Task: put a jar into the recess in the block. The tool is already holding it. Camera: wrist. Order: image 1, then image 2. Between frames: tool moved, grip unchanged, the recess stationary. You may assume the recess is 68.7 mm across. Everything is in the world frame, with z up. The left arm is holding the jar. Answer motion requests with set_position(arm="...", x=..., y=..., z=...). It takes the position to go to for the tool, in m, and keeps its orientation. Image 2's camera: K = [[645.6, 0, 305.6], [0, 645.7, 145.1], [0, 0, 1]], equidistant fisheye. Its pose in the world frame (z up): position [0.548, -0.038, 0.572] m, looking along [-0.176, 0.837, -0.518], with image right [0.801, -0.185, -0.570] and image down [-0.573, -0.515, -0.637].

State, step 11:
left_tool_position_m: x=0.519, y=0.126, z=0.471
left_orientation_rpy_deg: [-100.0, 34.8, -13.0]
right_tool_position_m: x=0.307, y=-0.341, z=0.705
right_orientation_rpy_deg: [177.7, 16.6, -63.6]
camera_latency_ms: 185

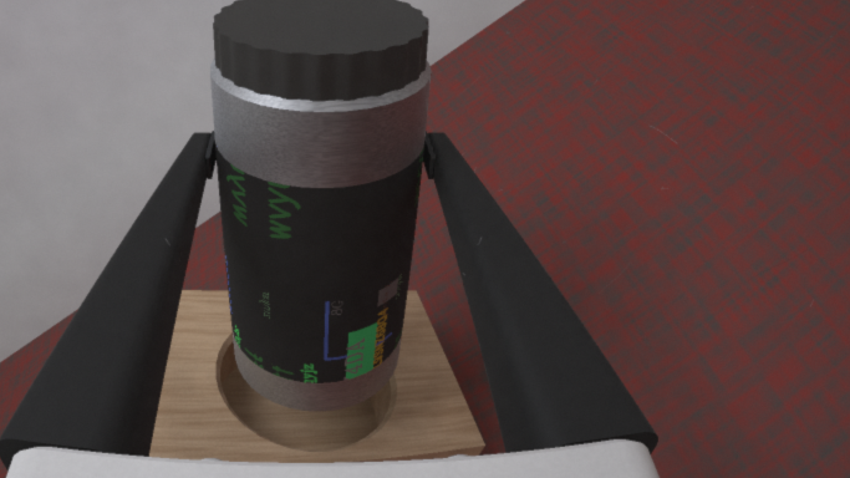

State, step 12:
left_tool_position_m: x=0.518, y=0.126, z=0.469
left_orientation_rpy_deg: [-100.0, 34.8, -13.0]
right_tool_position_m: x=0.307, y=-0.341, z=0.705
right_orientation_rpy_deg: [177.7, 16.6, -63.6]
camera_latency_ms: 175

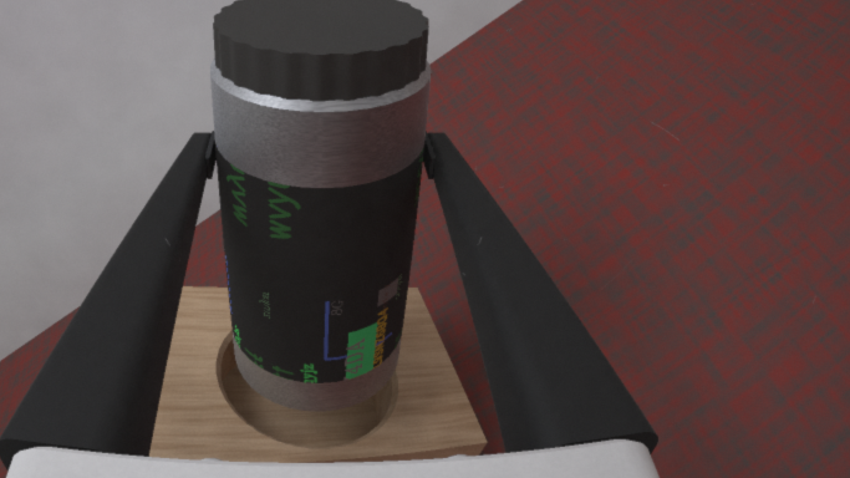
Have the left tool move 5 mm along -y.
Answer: set_position(arm="left", x=0.518, y=0.121, z=0.469)
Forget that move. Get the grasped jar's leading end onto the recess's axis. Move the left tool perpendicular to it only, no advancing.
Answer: set_position(arm="left", x=0.517, y=0.125, z=0.470)
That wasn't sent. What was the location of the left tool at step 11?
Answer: x=0.519, y=0.126, z=0.471
